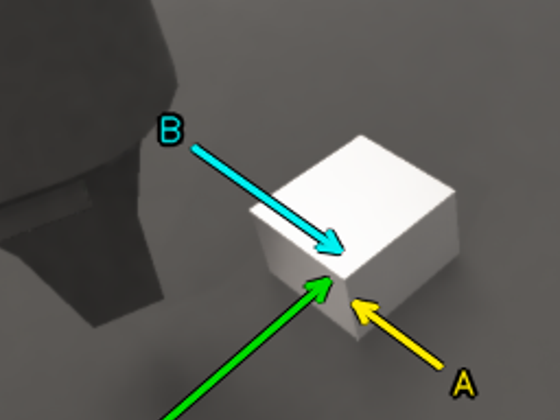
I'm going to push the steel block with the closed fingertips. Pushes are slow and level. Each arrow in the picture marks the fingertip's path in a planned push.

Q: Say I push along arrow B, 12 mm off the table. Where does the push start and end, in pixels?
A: From (194, 148) to (338, 250)

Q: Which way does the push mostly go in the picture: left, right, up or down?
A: right

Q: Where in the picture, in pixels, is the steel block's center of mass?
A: (359, 232)

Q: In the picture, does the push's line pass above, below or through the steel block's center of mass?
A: Below it

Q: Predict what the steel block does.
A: It slides, and turns counterclockwise by about 20° (seen from above).
